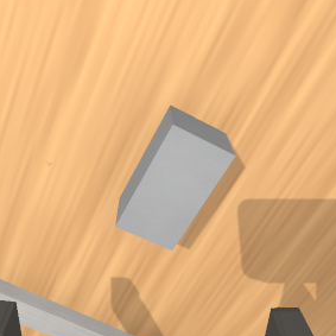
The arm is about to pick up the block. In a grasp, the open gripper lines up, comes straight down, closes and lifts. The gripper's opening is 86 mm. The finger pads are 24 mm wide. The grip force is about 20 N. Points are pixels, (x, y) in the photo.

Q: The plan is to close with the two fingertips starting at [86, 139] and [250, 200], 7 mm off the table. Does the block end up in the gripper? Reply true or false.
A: true
